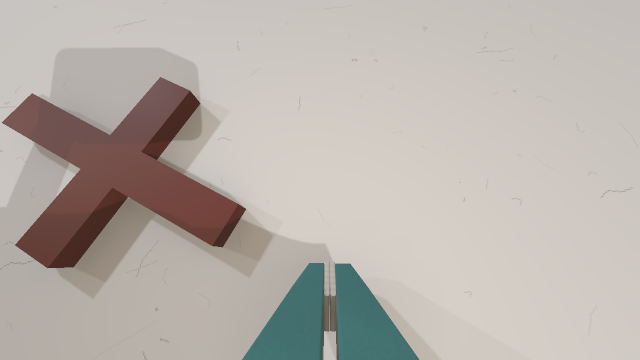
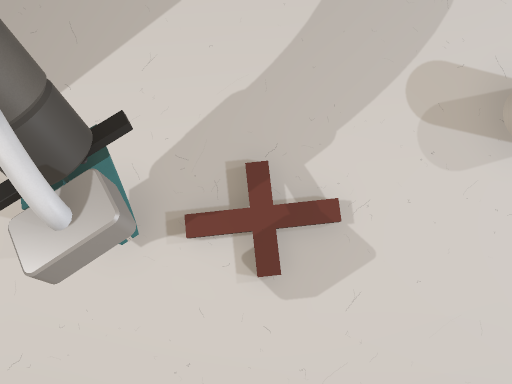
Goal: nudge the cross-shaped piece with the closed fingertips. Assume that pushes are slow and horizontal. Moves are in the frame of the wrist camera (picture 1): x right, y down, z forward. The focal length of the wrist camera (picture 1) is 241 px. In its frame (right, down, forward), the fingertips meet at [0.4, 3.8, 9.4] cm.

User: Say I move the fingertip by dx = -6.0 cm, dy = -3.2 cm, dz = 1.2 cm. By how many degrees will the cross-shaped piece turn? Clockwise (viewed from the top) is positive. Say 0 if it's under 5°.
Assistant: 0
